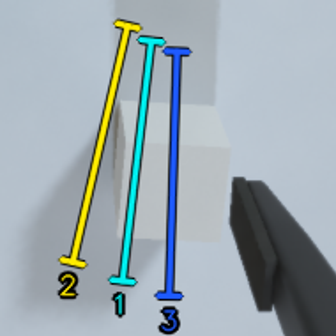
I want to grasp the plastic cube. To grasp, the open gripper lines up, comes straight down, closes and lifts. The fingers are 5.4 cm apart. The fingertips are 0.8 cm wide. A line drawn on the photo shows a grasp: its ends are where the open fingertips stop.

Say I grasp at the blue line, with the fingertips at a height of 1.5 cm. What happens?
It's held firmly, and lifts cleanly.
